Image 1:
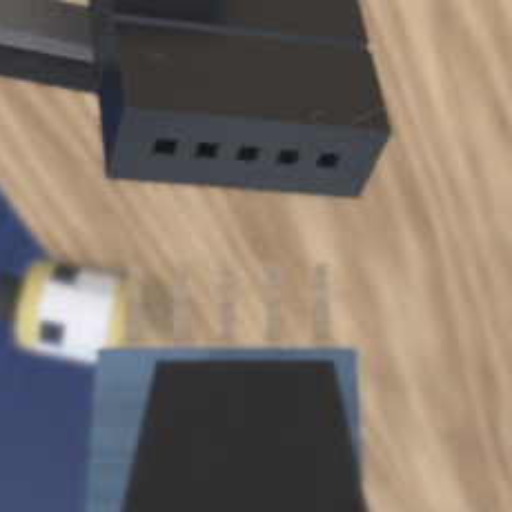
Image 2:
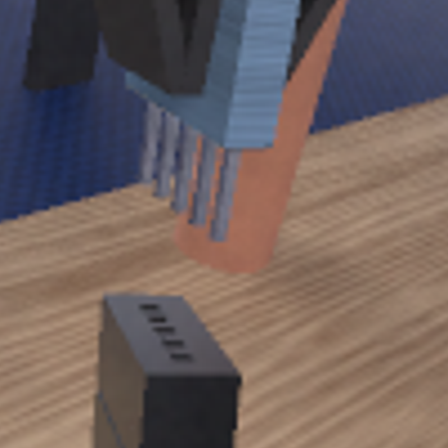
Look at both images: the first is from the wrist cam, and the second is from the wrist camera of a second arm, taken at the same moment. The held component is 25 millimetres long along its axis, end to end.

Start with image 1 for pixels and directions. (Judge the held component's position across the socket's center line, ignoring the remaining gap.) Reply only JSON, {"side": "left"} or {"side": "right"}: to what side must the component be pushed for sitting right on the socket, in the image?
{"side": "right"}
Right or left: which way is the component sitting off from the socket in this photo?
left
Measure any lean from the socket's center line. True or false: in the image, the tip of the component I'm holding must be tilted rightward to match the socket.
False
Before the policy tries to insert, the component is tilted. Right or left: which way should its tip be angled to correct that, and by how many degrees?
Left, 7 degrees
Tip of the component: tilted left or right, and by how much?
Right by 7°
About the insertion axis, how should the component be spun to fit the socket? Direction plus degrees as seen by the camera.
CW 15°
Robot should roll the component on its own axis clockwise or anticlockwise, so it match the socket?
clockwise
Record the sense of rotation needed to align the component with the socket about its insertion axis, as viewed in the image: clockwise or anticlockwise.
clockwise
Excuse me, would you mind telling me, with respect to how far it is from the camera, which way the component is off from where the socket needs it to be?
Too near the camera
